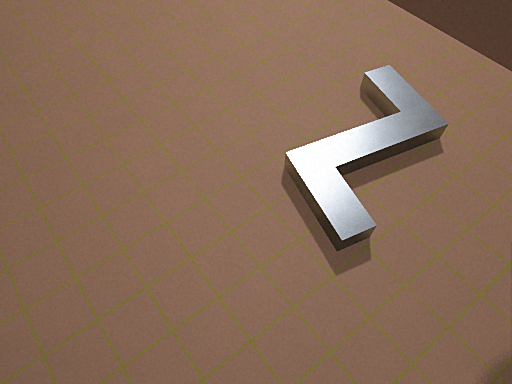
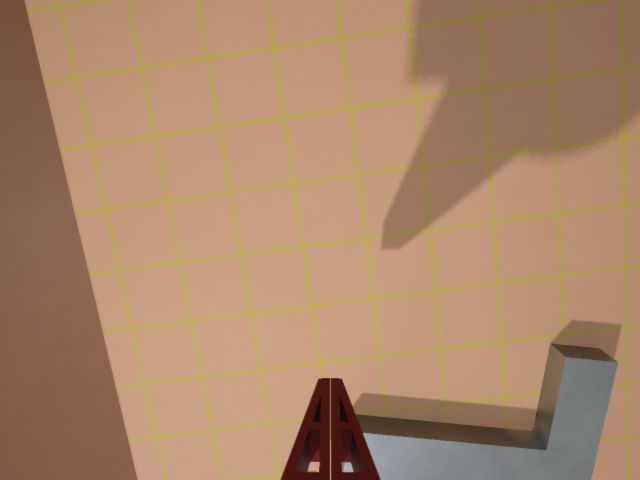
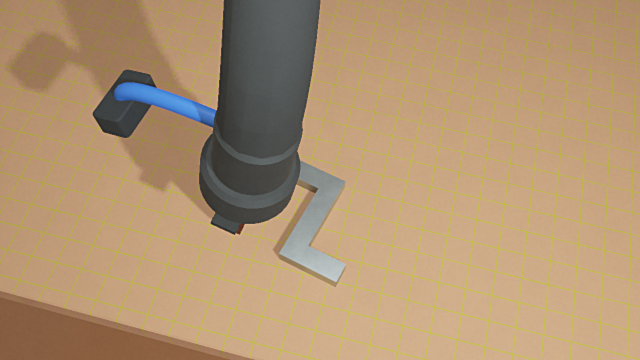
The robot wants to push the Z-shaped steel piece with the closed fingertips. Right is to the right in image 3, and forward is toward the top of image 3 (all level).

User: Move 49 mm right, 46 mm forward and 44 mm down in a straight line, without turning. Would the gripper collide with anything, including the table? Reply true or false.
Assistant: false
